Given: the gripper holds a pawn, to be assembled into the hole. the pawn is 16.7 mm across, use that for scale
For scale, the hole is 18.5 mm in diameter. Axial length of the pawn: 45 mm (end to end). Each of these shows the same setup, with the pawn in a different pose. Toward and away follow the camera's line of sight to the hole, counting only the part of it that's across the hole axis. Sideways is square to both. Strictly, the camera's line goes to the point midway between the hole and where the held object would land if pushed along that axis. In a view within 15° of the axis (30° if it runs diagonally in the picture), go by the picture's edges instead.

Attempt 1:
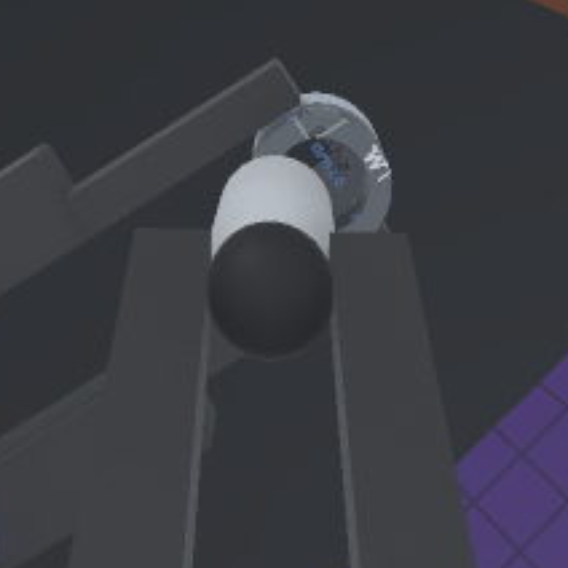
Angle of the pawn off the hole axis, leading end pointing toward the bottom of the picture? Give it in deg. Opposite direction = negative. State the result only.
2.8
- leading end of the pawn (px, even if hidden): (275, 211)
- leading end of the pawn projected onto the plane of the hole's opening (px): (275, 138)

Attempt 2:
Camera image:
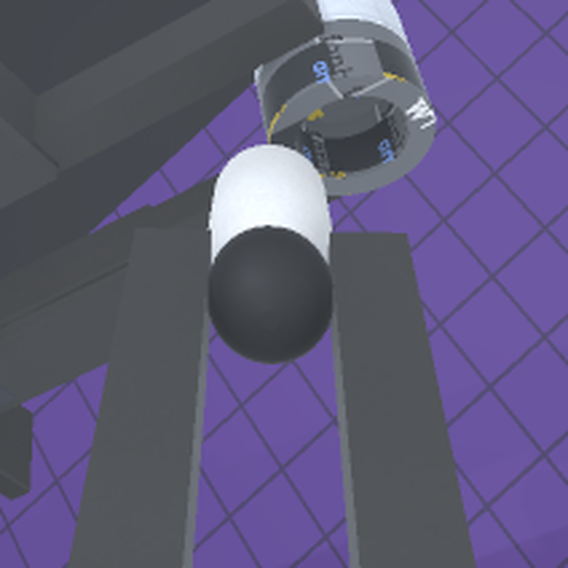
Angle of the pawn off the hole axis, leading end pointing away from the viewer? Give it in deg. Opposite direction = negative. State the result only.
34.5
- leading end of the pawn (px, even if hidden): (269, 199)
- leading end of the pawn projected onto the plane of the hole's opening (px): (259, 142)

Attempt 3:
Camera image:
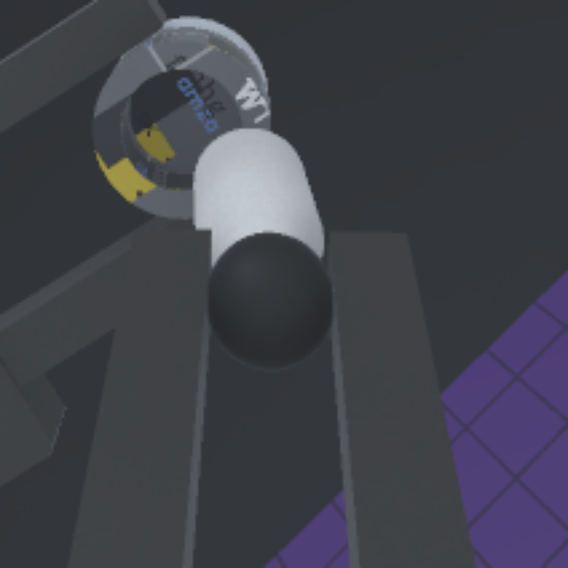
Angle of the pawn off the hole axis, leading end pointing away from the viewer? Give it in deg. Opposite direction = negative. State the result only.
-3.7
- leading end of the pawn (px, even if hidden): (249, 181)
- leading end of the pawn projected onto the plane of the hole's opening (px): (249, 179)

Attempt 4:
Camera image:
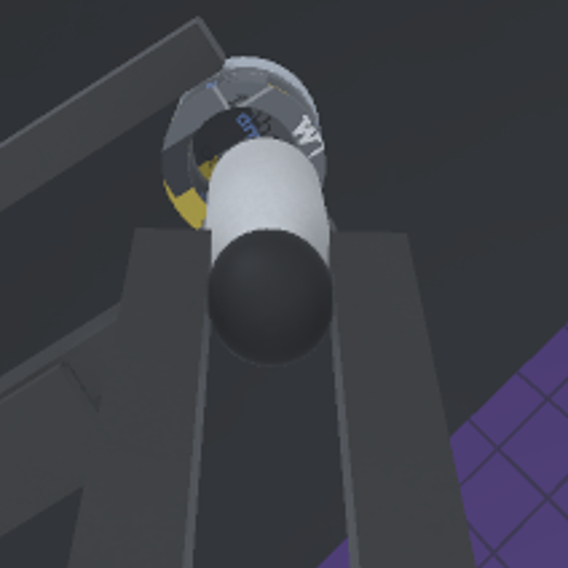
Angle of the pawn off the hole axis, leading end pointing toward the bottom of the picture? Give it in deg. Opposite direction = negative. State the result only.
-1.8
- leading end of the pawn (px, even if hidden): (264, 192)
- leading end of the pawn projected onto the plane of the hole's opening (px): (264, 163)

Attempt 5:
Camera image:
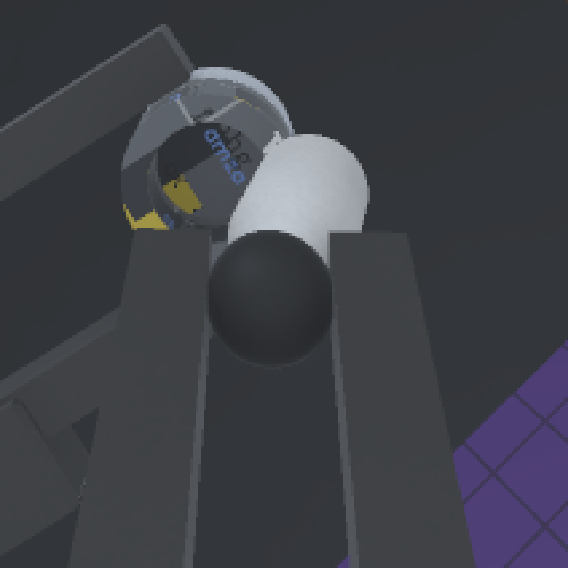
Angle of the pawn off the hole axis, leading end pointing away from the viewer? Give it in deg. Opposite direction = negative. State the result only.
-4.2
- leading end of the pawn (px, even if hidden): (312, 188)
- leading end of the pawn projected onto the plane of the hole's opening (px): (311, 185)

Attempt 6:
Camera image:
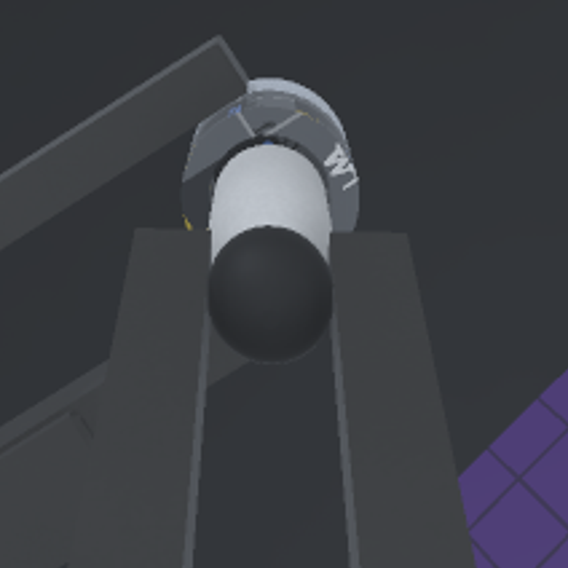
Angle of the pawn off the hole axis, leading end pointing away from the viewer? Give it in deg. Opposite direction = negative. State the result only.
0.0
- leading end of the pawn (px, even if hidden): (269, 199)
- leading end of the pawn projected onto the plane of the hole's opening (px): (269, 196)

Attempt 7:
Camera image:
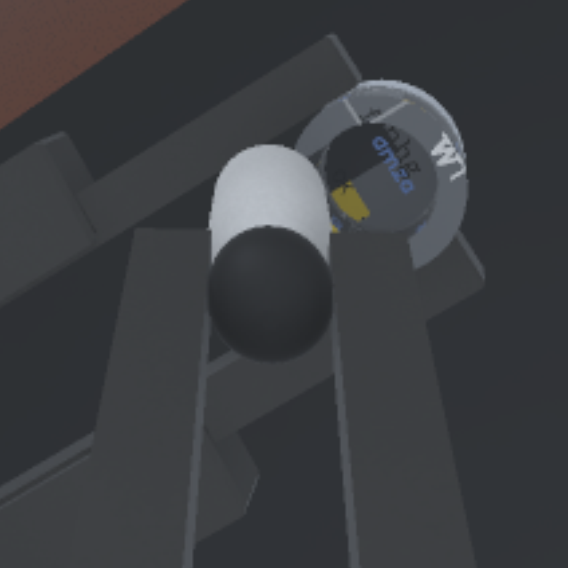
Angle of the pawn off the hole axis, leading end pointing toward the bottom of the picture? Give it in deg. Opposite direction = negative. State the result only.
-4.9
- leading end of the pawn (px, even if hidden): (269, 199)
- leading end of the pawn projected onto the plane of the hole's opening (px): (276, 191)

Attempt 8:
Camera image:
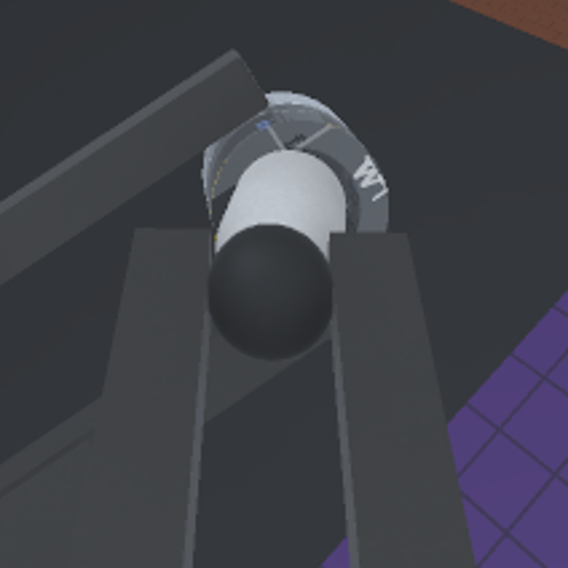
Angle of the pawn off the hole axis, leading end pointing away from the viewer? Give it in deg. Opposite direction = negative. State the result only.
5.6
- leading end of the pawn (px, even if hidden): (289, 205)
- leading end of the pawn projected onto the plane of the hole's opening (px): (288, 202)
